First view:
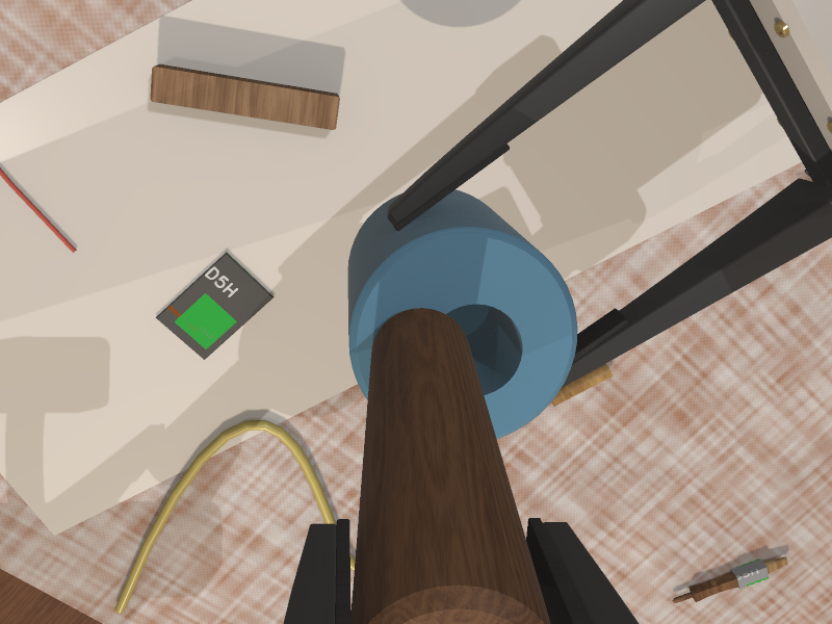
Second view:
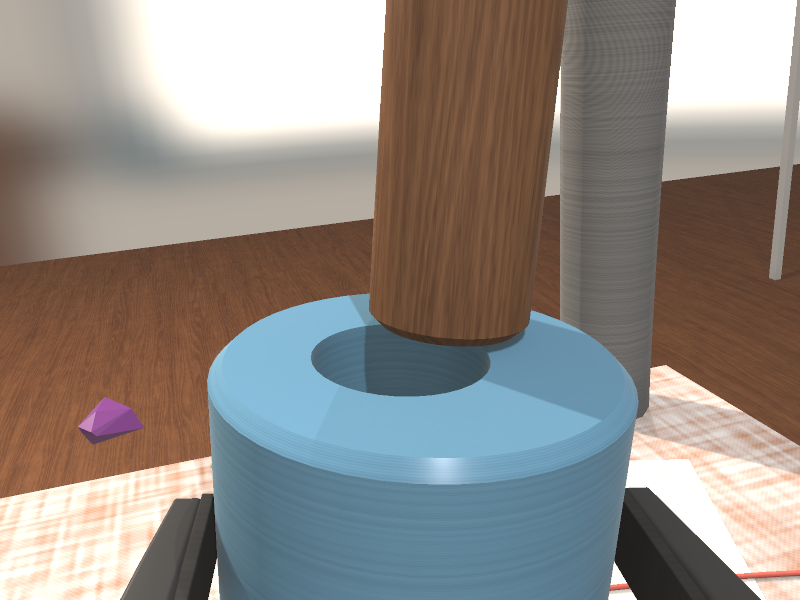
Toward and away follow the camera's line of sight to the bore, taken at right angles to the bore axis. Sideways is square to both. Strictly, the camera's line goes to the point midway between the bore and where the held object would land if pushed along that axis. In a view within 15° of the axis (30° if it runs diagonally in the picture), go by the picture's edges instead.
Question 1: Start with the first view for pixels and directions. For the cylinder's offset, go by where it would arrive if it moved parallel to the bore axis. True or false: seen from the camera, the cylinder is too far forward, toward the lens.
True
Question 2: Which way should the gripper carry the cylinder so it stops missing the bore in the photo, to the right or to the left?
It should carry it to the right.
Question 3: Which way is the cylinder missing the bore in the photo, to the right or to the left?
It's missing it to the left.
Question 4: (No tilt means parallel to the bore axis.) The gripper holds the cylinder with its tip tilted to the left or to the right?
The tip is tilted to the right.
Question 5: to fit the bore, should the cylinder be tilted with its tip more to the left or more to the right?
left
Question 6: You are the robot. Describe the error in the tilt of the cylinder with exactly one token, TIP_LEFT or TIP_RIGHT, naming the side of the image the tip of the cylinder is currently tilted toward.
TIP_RIGHT
